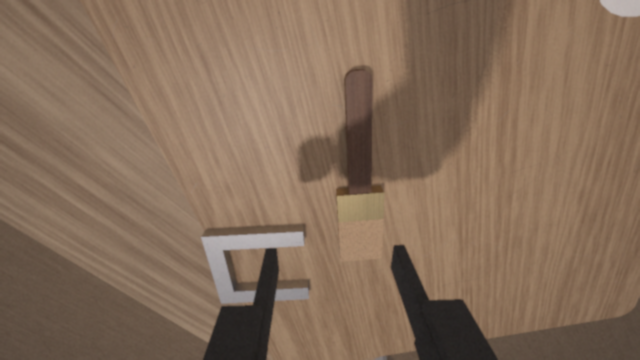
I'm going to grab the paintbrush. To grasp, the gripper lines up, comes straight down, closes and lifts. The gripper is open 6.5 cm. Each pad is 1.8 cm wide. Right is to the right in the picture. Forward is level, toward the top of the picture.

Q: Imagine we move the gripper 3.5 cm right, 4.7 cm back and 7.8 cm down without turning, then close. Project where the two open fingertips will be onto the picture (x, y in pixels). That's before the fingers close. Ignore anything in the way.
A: [330, 236] and [401, 234]

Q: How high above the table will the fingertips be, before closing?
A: 0.6 cm

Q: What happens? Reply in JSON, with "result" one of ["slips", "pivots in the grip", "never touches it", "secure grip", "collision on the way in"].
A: {"result": "secure grip"}

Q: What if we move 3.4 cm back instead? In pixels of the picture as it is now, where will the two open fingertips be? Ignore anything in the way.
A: [282, 298] and [384, 295]

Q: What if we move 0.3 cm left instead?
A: [273, 258] and [386, 255]
